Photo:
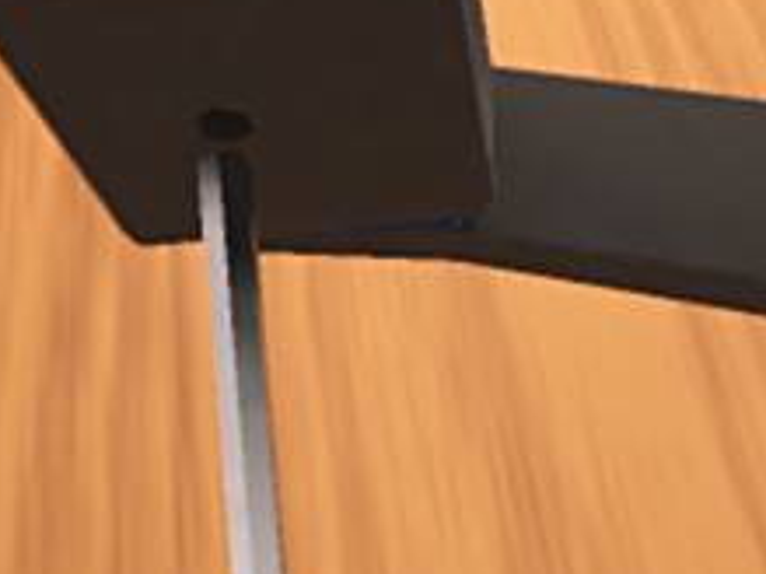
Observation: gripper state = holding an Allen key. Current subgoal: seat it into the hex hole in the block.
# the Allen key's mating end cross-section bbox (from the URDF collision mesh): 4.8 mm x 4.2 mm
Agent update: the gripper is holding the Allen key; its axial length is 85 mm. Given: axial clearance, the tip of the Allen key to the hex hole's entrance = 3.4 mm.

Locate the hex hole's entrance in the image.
(223,125)
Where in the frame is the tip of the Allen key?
(224,162)
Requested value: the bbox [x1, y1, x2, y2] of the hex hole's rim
[193, 108, 253, 142]
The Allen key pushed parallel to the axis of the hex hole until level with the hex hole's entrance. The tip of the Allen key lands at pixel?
(224,126)
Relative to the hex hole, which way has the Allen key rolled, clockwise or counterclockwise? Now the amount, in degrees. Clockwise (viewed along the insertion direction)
0 degrees
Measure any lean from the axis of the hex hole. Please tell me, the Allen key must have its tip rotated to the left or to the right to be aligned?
To the right.
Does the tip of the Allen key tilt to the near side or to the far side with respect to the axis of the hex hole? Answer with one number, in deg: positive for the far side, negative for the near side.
+1
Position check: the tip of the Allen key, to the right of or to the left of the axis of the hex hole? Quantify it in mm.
0 mm
